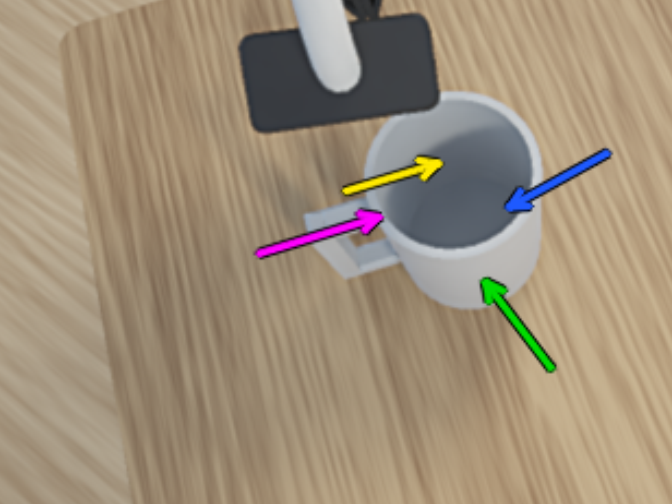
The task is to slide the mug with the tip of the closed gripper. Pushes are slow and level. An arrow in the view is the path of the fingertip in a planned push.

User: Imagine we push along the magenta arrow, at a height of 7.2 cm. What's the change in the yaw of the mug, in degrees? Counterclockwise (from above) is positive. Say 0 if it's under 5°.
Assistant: 0
